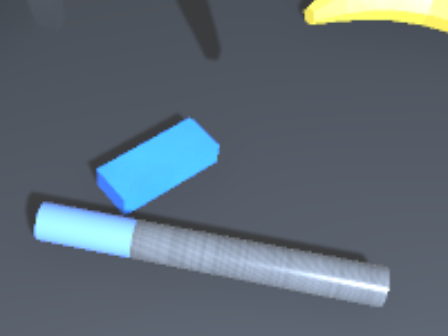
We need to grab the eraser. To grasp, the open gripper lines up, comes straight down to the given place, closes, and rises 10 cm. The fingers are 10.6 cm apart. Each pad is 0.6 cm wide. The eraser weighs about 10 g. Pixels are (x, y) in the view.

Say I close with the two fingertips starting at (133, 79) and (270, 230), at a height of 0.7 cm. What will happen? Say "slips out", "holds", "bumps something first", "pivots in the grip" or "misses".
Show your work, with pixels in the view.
Way in: clear.
The fingers overlap it by 0.5 cm from their tips.
Width at the pads: 2.0 cm
Once gripped, the pads press on it head-on.
Weight: about 10 g
Center of mass: (158, 165), 2.0 cm horizontally from the middle of where it's gripped
The pads can hold that.
Answer: holds
